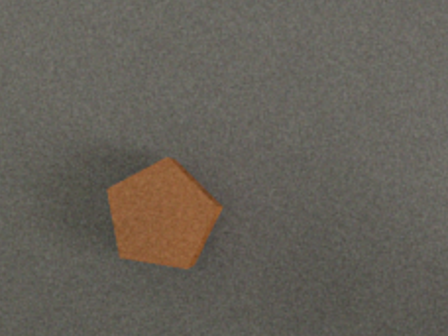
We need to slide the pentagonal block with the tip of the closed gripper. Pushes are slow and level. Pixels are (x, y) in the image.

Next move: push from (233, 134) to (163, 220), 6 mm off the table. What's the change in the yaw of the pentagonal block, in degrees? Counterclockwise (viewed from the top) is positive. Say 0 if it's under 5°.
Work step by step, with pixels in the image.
In the image, it goes mostly down.
The center of mass is at (164, 216).
The push's line passes through the center of mass.
Pushing down, through the center of mass, slides it with almost no turn.
Answer: 0
